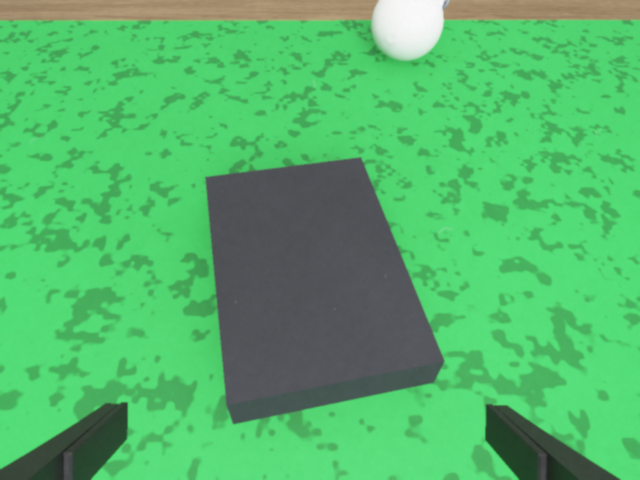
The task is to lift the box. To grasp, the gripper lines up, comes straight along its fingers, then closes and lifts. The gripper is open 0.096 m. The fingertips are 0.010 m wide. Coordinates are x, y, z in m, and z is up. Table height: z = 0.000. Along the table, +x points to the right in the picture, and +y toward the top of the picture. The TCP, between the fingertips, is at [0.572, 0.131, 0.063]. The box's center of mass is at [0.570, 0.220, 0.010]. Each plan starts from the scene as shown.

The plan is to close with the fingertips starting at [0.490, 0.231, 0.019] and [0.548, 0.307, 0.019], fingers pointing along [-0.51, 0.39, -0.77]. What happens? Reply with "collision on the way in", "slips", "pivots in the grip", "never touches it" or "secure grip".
slips

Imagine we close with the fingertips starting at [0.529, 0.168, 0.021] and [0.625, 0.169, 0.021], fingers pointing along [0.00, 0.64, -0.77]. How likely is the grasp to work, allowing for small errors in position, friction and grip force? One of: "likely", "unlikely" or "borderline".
borderline

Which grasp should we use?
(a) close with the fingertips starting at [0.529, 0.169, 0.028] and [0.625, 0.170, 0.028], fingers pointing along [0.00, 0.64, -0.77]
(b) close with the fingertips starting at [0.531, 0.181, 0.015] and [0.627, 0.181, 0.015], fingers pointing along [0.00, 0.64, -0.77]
(b)

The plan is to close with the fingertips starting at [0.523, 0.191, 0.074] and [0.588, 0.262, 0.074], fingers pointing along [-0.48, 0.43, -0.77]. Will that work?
No.
